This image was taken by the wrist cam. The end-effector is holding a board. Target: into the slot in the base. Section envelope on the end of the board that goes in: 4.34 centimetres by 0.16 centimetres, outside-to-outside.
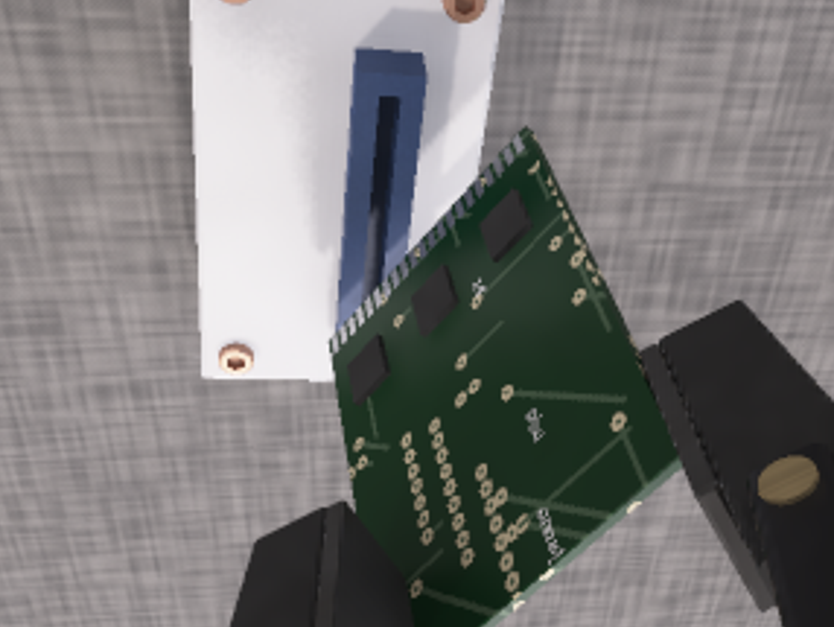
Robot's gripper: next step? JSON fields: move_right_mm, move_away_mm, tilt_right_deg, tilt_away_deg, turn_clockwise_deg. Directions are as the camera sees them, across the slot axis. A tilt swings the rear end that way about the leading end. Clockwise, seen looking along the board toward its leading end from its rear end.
{"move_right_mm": -6.7, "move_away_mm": 1.1, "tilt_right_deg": -5, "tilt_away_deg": -1, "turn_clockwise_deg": -34}
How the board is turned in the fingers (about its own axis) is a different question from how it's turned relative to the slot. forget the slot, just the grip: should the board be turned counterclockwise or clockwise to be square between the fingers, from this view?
clockwise
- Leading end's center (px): (425, 240)
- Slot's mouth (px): (377, 238)
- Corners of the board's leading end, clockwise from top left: (523, 126), (531, 132), (338, 343), (329, 338)
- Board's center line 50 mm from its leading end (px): (506, 517)
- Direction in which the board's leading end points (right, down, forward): [-0.22, -0.64, 0.74]
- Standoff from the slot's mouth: 3.4 mm
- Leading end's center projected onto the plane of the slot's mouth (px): (423, 226)
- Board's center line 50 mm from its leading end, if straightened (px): (465, 517)
